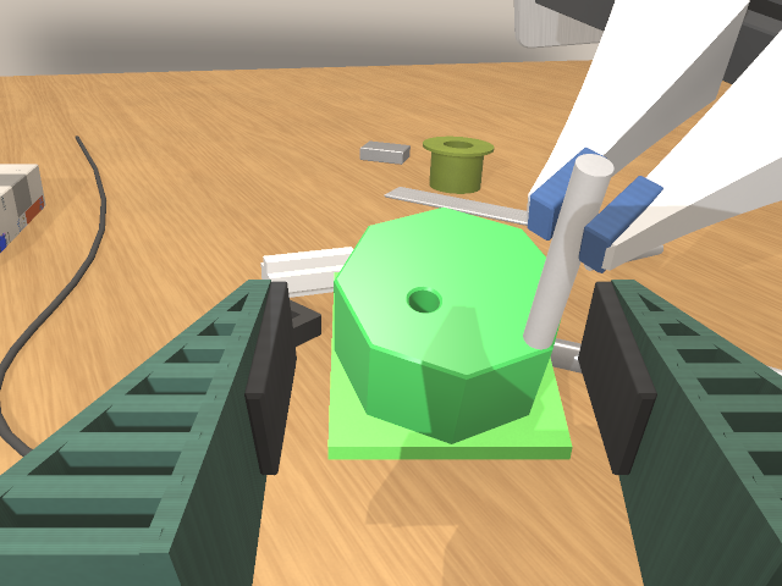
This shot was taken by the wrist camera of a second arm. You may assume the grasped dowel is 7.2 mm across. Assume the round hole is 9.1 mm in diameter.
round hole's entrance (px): (424, 299)
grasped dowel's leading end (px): (537, 337)
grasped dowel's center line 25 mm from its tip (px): (562, 263)
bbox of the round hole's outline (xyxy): [408, 288, 440, 311]
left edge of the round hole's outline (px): (409, 296)
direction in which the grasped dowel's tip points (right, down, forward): [-0.06, 0.69, 0.72]
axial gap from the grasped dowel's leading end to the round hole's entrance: 18 mm
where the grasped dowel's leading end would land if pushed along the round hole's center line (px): (522, 382)
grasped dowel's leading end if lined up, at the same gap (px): (430, 253)

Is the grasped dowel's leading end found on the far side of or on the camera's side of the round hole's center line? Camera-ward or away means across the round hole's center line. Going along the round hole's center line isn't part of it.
camera's side

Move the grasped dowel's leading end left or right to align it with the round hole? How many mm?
31 mm left

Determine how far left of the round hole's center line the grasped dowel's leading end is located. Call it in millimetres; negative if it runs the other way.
-31
